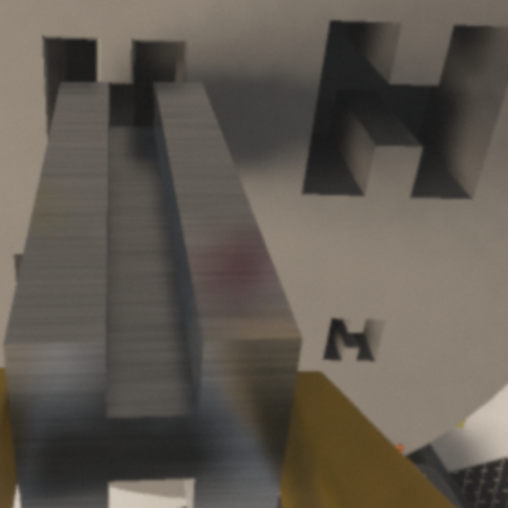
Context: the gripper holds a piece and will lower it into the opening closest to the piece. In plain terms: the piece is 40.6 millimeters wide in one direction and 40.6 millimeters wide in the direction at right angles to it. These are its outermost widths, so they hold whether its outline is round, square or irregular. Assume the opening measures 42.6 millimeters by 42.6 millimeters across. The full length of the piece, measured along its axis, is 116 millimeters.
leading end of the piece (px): [131, 147]

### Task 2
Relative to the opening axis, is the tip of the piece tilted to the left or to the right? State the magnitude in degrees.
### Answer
3° left

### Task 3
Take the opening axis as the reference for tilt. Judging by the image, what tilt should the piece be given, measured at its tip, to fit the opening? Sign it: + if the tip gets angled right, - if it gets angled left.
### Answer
3°
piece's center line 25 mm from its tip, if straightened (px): [128, 186]
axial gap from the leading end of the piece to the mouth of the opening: 17.6 mm
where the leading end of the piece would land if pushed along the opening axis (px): [132, 124]

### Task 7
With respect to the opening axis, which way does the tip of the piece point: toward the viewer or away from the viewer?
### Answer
away

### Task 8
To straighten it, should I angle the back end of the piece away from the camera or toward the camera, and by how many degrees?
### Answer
Away from the camera, 2 degrees
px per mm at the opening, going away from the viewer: 2.9
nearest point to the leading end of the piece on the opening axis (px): [112, 128]

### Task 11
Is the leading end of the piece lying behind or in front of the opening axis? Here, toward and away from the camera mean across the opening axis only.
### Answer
behind

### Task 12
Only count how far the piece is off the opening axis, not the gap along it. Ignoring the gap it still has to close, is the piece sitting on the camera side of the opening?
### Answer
No
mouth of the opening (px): [115, 106]
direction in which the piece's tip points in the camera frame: [-0.06, -0.46, 0.88]
